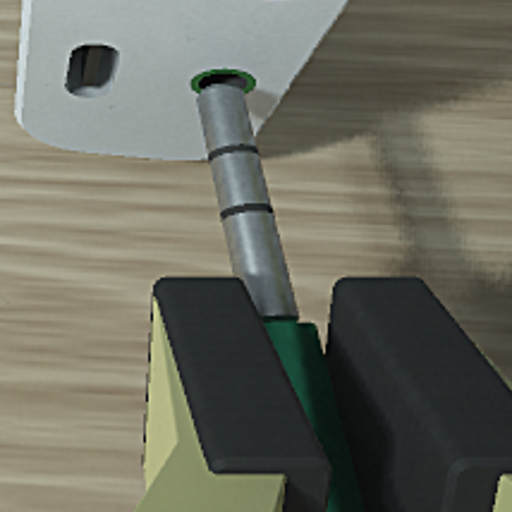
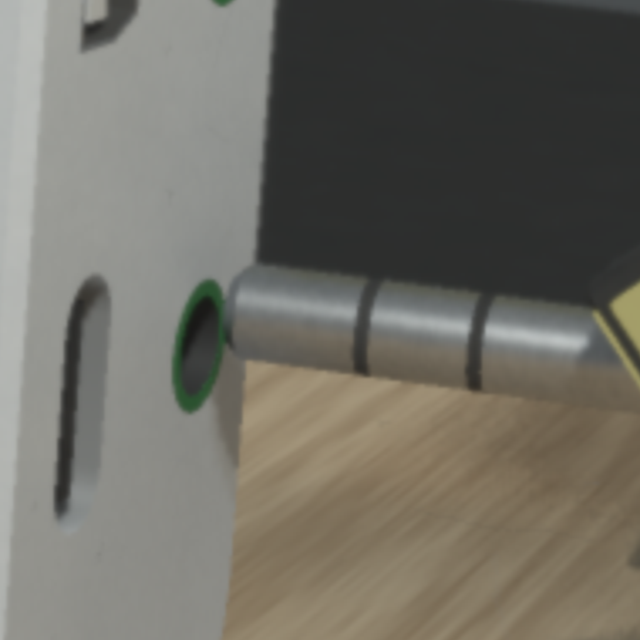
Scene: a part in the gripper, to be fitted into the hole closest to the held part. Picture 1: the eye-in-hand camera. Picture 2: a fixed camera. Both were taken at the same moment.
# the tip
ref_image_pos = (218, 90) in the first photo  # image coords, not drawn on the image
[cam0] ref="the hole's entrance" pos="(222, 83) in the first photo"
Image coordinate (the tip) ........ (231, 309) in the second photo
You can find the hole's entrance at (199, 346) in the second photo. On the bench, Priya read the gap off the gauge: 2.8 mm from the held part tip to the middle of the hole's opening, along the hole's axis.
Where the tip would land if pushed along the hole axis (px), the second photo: (193, 303)
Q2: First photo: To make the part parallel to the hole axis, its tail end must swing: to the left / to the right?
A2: Left
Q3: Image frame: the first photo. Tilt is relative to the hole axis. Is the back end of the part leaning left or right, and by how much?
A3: Right, 7.4°
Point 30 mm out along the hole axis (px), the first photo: (242, 310)
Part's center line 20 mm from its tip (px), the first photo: (252, 240)
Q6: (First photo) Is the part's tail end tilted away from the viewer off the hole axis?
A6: Yes
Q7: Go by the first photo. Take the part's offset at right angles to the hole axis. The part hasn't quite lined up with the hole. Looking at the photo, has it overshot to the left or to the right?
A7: It has overshot to the left.
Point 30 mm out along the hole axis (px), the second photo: (628, 420)
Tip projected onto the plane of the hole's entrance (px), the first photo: (216, 72)
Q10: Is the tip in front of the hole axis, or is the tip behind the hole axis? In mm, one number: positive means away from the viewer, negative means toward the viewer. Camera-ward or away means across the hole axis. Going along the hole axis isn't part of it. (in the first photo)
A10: -3.5
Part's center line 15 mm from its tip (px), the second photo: (453, 339)
